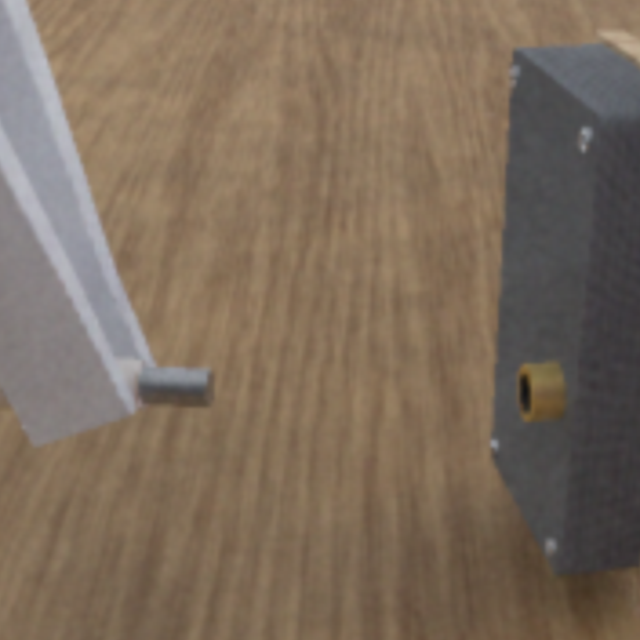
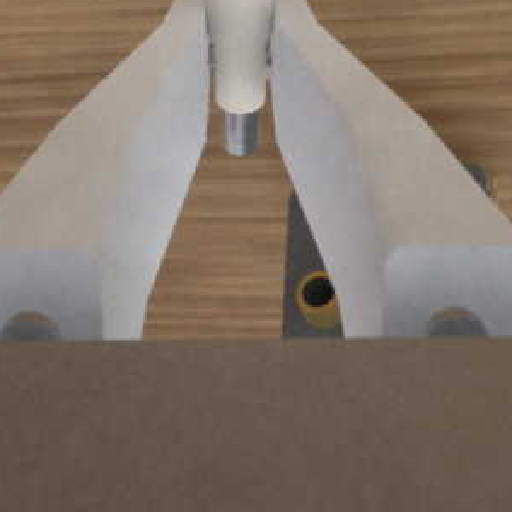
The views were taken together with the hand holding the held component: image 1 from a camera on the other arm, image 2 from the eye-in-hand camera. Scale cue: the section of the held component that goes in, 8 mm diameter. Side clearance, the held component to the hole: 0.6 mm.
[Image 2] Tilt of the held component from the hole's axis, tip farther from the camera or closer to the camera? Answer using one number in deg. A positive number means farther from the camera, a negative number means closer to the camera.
8
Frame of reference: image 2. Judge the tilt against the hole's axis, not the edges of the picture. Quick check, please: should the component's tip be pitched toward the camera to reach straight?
Yes
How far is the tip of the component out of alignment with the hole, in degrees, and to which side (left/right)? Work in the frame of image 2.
17 degrees, left
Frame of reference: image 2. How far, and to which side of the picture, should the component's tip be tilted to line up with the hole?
17° to the right
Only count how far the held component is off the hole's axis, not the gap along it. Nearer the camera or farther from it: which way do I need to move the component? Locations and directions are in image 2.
Farther from it.
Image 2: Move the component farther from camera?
Yes
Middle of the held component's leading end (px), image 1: (210, 389)
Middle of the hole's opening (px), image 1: (525, 393)
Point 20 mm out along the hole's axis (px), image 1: (434, 401)
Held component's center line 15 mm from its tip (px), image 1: (140, 385)
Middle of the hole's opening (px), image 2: (318, 291)
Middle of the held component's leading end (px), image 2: (240, 142)
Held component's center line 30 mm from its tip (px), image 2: (239, 37)
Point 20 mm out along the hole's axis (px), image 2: (296, 247)
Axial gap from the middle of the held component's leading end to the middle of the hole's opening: 67 mm
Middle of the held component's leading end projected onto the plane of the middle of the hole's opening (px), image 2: (324, 313)
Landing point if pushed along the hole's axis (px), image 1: (524, 362)
